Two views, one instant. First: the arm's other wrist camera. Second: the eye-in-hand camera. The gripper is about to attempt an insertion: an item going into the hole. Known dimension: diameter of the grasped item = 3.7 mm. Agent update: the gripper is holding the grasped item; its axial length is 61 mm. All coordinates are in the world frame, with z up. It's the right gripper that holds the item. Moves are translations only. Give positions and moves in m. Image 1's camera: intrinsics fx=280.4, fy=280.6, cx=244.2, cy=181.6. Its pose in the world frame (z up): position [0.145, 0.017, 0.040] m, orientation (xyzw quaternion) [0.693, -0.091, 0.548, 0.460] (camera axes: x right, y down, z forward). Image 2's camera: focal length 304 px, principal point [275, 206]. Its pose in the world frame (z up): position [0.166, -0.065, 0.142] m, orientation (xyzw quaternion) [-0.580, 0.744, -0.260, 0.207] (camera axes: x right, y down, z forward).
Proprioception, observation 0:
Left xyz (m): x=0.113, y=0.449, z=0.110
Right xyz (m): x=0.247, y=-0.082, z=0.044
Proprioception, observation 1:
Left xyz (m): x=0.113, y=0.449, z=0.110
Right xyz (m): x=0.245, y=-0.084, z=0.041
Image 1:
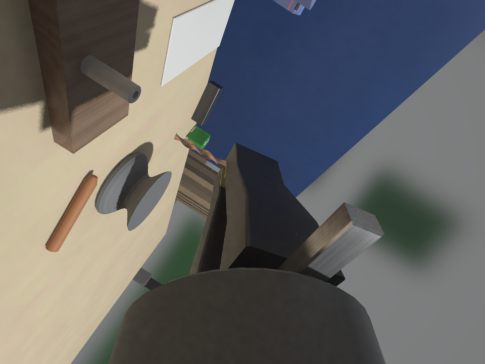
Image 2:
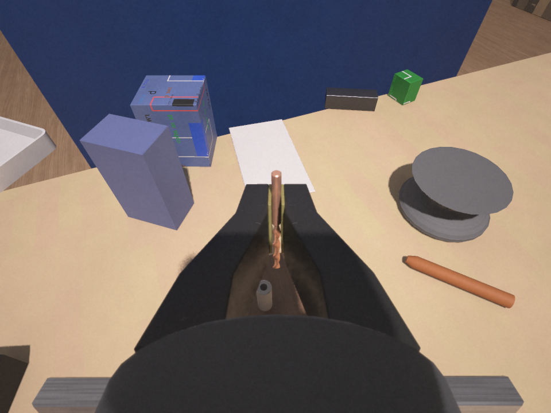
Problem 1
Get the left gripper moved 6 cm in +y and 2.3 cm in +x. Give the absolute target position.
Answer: x=0.136, y=0.509, z=0.110

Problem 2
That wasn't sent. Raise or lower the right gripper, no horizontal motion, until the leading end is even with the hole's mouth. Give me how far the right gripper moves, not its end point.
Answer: x=0.000, y=0.000, z=-0.024

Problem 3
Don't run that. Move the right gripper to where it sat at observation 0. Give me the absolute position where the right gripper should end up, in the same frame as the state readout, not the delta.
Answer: x=0.247, y=-0.082, z=0.044
